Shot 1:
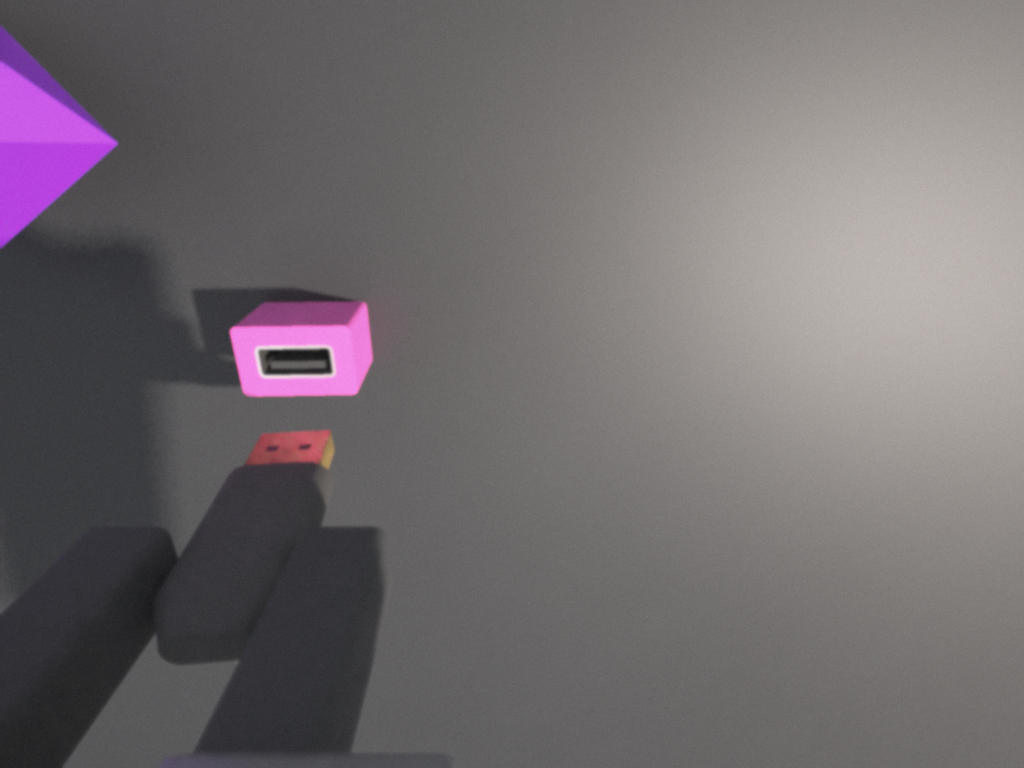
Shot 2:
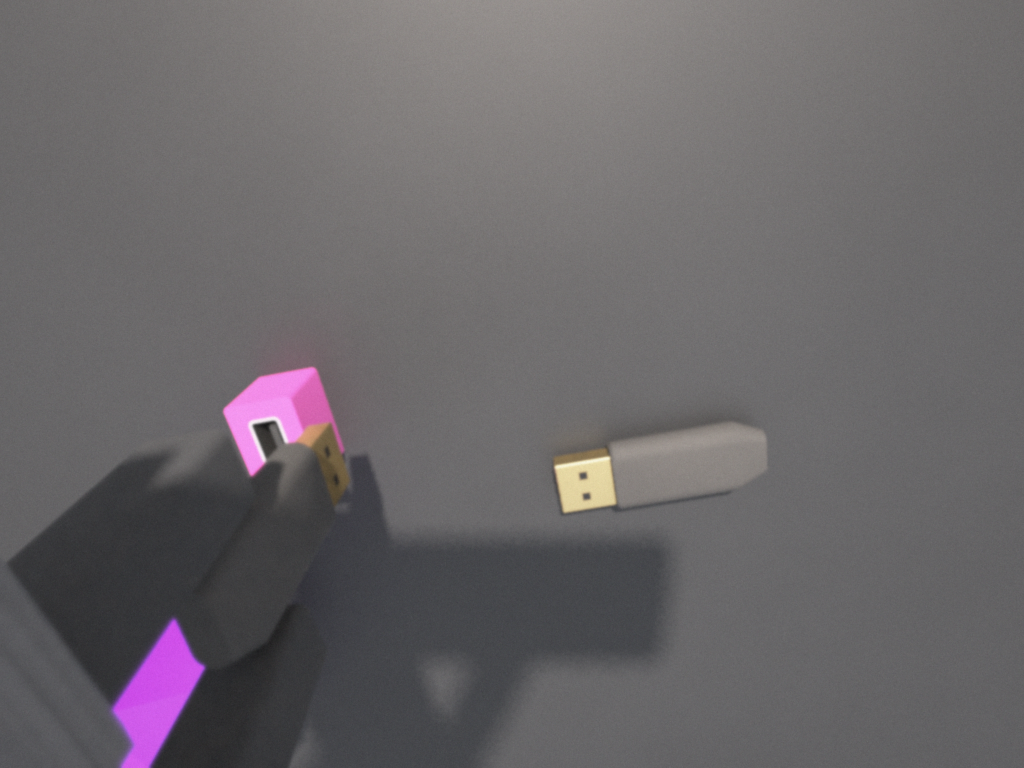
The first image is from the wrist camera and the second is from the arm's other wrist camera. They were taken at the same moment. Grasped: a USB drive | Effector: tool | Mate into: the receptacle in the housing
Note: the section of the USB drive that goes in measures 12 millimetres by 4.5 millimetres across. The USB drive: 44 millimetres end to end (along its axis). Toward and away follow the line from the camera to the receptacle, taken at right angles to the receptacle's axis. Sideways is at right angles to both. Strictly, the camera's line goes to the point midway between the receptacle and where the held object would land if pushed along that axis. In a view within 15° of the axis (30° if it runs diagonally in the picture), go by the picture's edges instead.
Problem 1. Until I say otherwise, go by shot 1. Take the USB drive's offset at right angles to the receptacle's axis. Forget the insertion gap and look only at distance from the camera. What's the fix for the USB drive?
Move it toward the camera.
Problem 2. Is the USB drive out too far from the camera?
Yes
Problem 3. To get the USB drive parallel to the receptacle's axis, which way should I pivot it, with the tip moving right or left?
Right
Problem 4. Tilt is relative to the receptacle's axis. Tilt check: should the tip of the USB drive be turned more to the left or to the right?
right
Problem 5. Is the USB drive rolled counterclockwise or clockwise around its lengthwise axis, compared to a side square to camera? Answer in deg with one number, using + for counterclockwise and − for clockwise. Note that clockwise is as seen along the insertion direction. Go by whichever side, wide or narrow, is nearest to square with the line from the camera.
28
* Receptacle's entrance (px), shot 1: [295, 361]
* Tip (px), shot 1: [298, 442]
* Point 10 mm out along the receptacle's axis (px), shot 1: [277, 384]
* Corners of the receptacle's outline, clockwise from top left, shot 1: [257, 348], [329, 348], [333, 374], [262, 375]
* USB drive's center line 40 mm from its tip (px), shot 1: [221, 617]
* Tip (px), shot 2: [329, 453]
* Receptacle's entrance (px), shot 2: [275, 450]
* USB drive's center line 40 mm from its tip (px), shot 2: [221, 604]
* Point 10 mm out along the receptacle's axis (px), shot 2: [253, 477]
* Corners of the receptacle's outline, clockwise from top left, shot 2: [250, 423], [276, 419], [298, 476], [274, 480]
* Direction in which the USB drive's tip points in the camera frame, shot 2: [0.01, -0.33, 0.94]
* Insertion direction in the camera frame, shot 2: [0.01, -0.40, 0.92]
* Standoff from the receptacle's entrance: 6.3 mm
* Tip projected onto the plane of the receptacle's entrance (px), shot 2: [339, 437]
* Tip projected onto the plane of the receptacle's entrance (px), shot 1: [308, 425]
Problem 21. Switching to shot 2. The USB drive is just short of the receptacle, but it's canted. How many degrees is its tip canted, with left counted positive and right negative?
-3°
